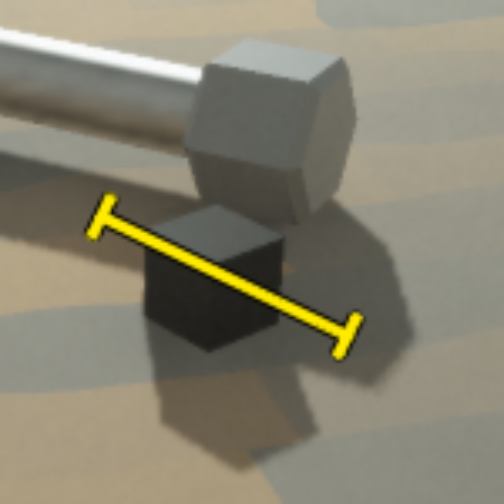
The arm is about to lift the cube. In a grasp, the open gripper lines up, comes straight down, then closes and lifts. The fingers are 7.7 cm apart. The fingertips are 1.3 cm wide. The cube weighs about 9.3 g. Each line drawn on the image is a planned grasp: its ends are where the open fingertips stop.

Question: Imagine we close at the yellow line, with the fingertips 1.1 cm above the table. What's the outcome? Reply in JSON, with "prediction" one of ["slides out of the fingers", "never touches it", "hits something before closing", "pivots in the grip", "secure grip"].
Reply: {"prediction": "secure grip"}
